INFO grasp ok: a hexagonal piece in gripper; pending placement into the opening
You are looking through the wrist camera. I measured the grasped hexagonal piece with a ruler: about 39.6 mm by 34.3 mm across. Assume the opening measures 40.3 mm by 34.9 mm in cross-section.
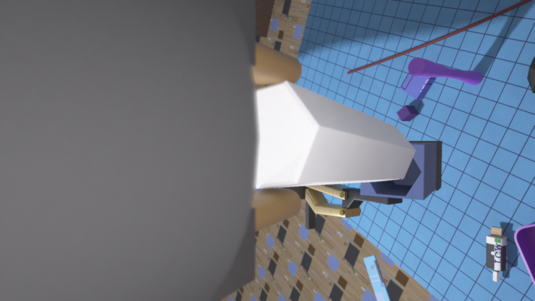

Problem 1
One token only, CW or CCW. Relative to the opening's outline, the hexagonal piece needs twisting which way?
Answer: CW

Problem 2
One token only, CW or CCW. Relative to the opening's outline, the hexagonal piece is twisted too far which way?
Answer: CCW

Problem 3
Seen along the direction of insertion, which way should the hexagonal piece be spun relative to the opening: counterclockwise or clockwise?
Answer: It should be spun clockwise.

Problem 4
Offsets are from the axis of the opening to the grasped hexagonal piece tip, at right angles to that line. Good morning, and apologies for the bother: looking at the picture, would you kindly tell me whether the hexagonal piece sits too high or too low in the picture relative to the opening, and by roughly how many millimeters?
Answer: Too high, by 12.0 mm

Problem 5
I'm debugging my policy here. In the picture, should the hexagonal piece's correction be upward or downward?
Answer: Downward

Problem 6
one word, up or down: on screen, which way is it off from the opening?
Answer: up

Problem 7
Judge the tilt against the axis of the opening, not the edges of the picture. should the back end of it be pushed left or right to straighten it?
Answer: right

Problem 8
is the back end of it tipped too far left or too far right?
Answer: left

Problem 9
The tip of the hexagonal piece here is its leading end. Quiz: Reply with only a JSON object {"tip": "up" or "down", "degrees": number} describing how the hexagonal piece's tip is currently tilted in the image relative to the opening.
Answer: {"tip": "down", "degrees": 5}

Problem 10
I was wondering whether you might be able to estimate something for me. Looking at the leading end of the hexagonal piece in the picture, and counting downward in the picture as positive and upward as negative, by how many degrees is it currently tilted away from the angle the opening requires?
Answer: +5°

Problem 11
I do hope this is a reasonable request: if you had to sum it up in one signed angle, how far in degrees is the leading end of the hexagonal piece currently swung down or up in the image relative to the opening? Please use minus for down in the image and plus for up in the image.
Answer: -5°
